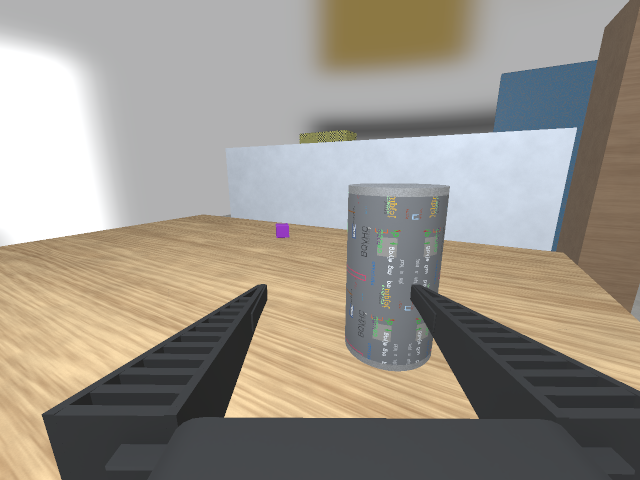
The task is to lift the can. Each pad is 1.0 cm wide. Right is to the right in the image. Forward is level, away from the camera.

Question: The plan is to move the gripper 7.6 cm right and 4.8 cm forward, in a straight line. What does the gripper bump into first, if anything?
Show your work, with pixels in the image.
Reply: Path of the gripper's tip: (338, 291) to (432, 265)
Height above the table: 6.1 cm to 6.1 cm
After 6.3 cm, a finger hits the can at (348, 278).
Answer: The can

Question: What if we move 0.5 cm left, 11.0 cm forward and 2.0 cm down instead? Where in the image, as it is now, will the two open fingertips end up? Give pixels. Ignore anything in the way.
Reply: (283, 264) and (369, 264)

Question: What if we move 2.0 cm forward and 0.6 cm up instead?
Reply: (272, 271) and (401, 271)
